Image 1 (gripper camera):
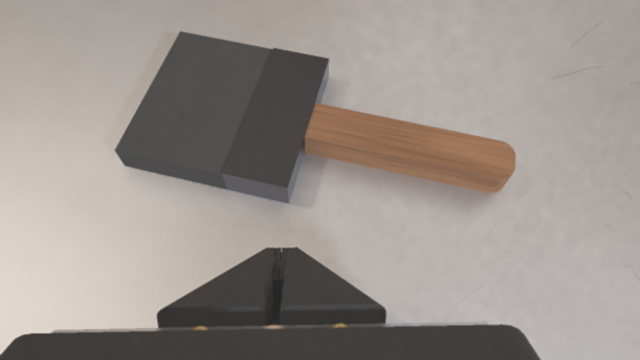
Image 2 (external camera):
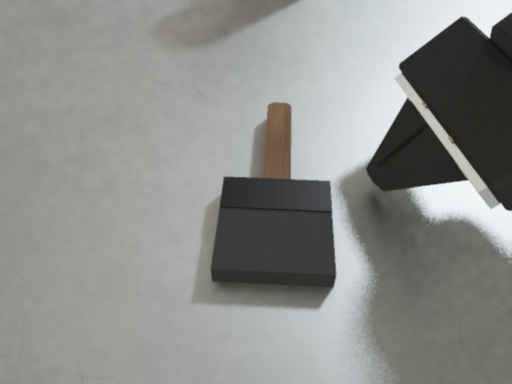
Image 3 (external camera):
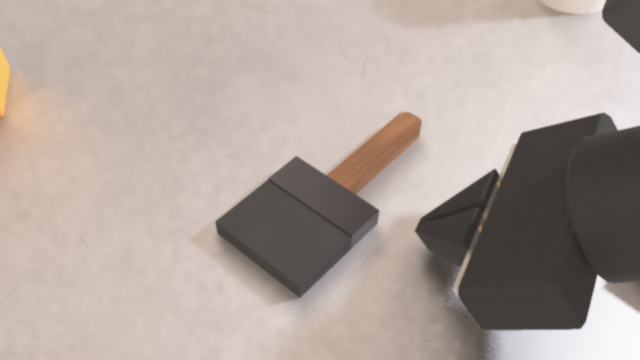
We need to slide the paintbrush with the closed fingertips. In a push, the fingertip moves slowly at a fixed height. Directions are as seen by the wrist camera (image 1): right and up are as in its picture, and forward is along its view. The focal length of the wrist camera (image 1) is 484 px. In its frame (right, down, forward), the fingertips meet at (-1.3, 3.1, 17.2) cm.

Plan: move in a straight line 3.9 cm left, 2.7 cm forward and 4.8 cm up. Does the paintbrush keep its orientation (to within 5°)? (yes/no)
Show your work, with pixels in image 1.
The push goes from (282, 267) to (192, 138).
In image 1, it goes mostly up.
The center of mass is at (283, 121).
The push's line passes left of the center of mass.
Pushing up, left of the center of mass, turns it clockwise.
Answer: no
